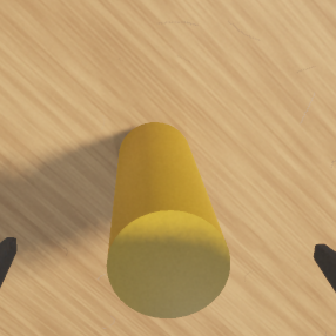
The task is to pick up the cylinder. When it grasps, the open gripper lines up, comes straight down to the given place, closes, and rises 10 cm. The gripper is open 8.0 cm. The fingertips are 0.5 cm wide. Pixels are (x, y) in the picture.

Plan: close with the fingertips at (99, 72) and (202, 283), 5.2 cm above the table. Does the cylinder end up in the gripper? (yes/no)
yes
